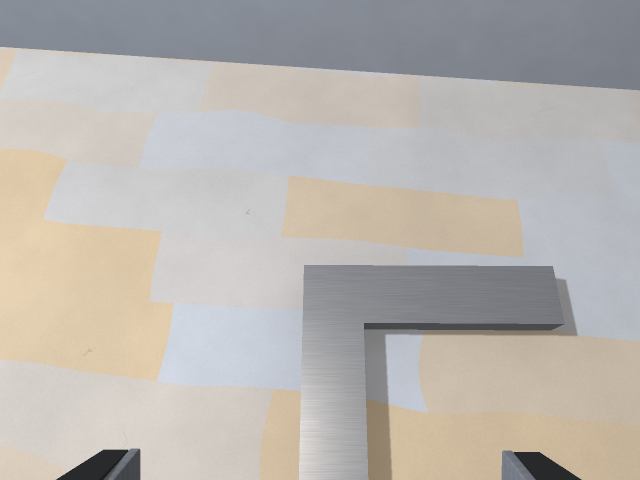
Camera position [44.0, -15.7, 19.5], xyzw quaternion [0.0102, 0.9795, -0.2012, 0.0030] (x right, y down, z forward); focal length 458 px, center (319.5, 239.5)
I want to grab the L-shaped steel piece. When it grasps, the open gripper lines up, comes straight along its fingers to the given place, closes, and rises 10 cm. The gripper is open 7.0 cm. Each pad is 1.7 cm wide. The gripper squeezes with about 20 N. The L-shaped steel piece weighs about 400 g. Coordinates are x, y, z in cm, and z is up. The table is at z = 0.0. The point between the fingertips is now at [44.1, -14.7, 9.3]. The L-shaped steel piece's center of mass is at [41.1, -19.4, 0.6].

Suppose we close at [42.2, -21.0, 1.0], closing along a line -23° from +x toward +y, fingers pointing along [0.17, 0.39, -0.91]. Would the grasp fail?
Yes.
